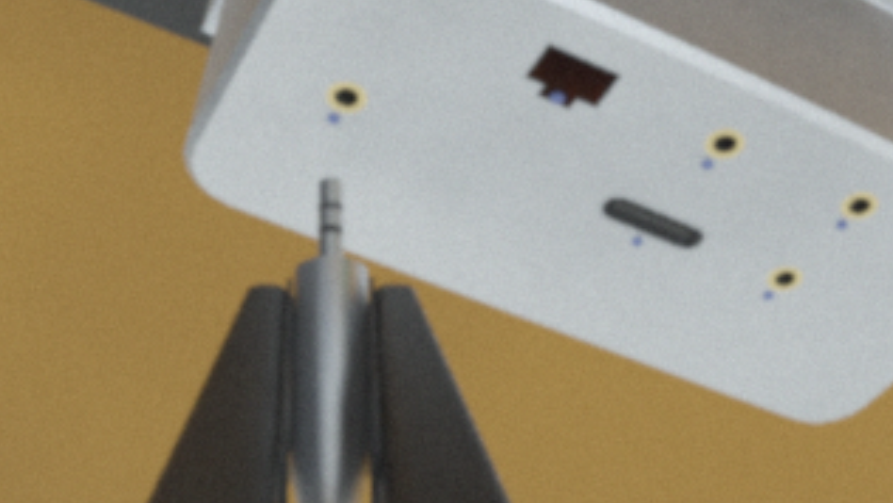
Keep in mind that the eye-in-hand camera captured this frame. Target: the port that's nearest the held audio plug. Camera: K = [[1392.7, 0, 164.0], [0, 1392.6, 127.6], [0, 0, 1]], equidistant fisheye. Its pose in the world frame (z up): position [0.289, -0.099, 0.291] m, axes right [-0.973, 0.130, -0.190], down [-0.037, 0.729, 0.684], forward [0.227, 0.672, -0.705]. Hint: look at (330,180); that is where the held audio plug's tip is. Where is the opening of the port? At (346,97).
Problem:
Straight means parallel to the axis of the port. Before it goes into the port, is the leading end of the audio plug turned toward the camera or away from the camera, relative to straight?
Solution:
toward
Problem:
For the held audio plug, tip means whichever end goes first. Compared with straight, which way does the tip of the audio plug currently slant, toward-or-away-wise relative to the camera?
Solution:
Toward the camera
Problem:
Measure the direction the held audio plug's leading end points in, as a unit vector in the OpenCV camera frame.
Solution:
[0.06, -0.84, 0.53]
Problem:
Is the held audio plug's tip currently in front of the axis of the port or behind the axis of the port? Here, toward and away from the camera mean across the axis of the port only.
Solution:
In front
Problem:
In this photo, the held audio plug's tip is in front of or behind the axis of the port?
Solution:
In front
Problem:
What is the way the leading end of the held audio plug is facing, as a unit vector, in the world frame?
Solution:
[0.10, -0.25, -0.96]
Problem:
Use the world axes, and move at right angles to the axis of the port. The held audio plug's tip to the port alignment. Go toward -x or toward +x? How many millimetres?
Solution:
-x, 0.1 mm
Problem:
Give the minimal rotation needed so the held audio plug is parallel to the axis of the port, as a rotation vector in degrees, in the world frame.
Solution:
[14, 6, 0]
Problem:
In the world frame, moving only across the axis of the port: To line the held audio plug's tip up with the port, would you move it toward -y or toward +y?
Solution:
+y
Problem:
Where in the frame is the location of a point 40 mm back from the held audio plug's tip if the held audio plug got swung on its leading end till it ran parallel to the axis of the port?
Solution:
(292,422)
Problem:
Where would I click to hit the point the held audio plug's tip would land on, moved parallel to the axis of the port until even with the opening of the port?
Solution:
(345,80)
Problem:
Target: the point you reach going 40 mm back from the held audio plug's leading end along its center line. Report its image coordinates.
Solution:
(329,460)
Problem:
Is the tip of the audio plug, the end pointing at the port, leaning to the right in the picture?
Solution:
No
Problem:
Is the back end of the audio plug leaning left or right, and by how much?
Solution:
Right, 7.6°
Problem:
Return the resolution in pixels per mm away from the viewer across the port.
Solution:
5.0
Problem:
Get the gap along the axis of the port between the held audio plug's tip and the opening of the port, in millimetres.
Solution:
20.7 mm
